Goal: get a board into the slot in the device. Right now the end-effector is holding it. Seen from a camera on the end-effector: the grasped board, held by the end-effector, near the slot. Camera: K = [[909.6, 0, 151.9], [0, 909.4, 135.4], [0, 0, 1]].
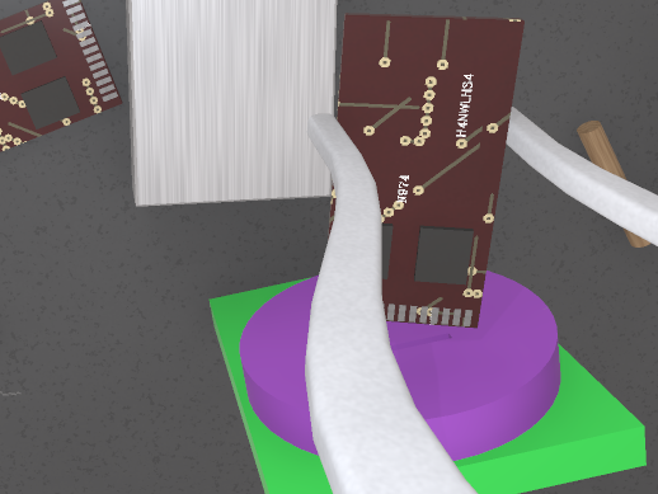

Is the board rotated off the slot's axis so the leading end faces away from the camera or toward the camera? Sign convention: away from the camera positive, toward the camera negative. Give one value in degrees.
5
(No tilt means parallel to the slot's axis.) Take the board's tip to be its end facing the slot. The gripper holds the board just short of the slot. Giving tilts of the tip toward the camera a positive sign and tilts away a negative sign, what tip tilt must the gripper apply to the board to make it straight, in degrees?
+5°
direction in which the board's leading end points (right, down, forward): [0.01, 0.92, 0.39]
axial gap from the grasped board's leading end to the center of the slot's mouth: 7.1 mm
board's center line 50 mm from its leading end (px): (426, 72)
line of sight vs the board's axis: 57°
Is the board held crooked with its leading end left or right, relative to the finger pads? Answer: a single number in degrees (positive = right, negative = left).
0
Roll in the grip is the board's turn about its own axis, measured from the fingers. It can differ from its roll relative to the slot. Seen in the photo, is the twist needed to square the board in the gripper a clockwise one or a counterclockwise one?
It's a counterclockwise twist.
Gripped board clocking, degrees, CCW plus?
-14°
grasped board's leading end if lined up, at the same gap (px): (373, 318)
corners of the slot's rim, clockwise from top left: (305, 364), (448, 333), (452, 337), (307, 369)
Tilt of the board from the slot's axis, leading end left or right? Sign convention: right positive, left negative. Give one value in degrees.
-11
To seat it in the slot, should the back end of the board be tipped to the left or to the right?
left
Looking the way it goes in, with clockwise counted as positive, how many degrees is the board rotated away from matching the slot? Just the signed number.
+14
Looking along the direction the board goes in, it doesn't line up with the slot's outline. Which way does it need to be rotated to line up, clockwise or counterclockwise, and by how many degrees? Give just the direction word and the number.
counterclockwise 14
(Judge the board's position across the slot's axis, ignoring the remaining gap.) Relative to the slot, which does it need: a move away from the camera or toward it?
away
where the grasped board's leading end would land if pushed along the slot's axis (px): (403, 352)
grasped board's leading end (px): (398, 320)
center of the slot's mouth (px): (378, 351)
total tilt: 12°
